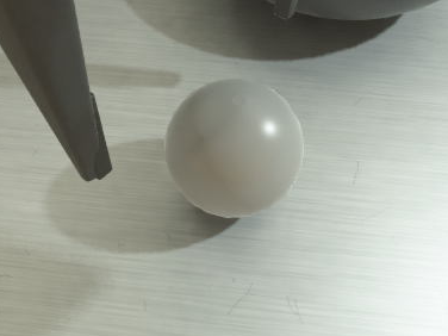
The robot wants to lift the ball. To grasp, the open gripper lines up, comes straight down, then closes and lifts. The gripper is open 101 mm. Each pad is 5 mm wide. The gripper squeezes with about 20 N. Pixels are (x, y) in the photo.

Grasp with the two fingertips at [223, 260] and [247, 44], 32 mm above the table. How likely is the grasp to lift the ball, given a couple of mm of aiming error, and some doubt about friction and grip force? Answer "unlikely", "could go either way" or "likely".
likely
